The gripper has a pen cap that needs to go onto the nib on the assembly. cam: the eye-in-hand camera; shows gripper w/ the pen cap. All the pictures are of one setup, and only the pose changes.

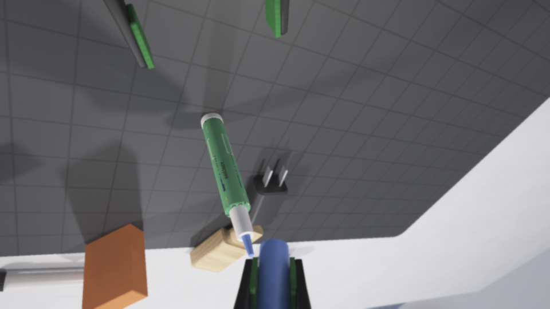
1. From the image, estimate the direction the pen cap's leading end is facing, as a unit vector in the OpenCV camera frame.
[0.00, -0.63, 0.77]

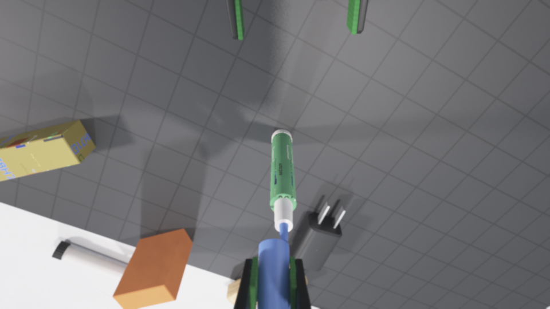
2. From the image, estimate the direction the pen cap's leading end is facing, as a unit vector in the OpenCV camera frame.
[-0.01, -0.76, 0.65]

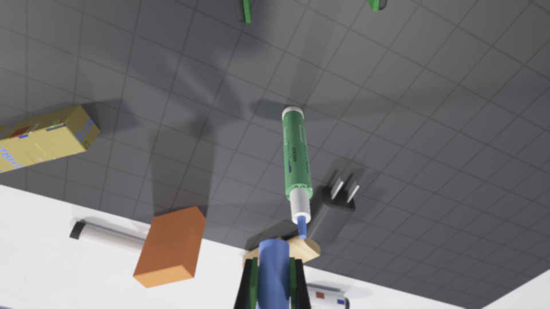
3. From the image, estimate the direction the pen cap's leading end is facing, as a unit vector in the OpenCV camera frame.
[0.01, -0.81, 0.58]
